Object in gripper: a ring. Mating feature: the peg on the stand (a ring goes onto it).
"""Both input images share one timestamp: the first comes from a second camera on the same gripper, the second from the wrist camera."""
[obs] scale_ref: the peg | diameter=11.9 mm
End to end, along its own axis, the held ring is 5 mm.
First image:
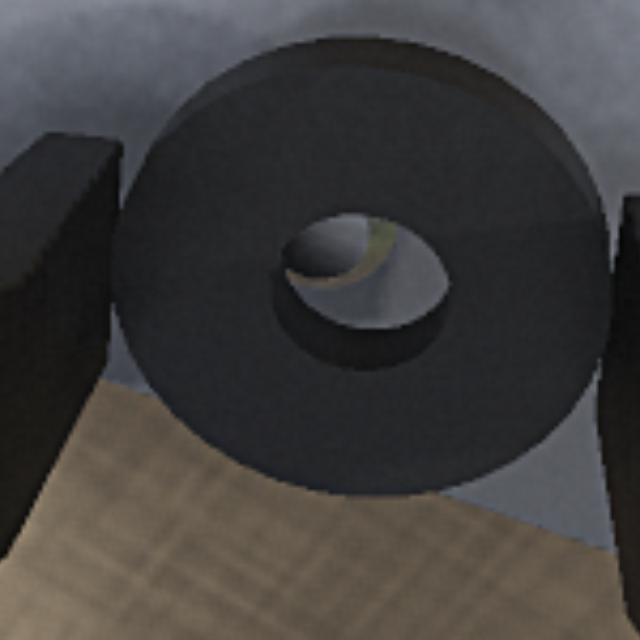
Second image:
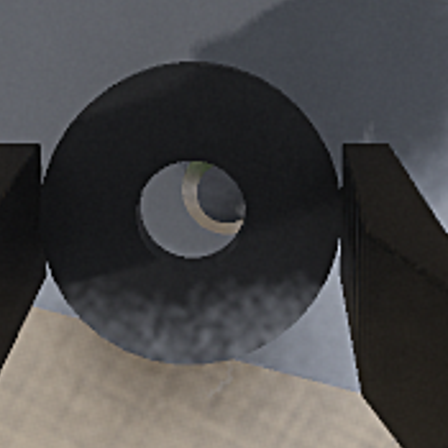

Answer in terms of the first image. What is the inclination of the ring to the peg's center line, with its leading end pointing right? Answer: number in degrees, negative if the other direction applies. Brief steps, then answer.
Leading end at [368, 255]
10 mm back along its center line: [351, 334]
If it were straight, that would be at [357, 328]
The difference has a component of 4.5 px left
At about 14.7 px/mm, that's 4.5 / 14.7 = 0.3 mm
Its rear end leans asin(0.3 / 10) = 2° that way, so its leading end points right
Answer: +2

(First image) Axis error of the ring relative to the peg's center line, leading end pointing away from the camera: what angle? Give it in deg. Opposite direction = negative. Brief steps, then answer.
If it were straight, the ring would be seen about 30° from end-on
It's seen about 33° from end-on
Its rear end leans 33 - 30 = 3° away from the camera, so its leading end points toward the camera
Answer: -3

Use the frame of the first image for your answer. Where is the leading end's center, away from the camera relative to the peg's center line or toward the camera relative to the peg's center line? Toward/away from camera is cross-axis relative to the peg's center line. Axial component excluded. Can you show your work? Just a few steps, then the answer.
The first image: leading end at [368, 255], peg at [318, 234]
The second image: leading end at [193, 205], peg at [227, 193]
Let g be the gap along the axis, d the offset away from the first image's camera, and s the offset to the right in the first image
s ≈ 4.0 mm
In the first image it looks 0.7 mm out along the axis: 0.49 g + 0.87 d - 0.03 s = 0.7
In the second image it looks 2.0 mm out along the axis: 0.26 g - 0.97 d + 0.05 s = 2.0
Solving: g = 3.4 mm, d = -1.0 mm
Answer: Toward

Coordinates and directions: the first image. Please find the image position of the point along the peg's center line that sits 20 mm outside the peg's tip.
[283, 385]

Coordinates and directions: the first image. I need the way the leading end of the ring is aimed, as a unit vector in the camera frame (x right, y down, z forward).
[0.05, -0.36, 0.93]

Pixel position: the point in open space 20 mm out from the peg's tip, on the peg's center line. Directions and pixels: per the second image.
[220, 241]

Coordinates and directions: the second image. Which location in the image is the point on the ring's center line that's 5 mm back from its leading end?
[191, 214]

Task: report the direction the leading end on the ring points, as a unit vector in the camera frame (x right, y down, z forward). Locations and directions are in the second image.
[-0.04, -0.03, 1.00]

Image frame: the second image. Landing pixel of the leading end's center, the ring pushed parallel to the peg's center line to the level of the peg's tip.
[195, 198]

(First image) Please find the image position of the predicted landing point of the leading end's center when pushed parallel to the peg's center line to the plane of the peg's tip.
[372, 232]

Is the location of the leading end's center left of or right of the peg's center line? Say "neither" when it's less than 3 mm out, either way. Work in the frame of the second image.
Left

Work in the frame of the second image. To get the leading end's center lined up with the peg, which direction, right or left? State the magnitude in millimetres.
3.9 mm right
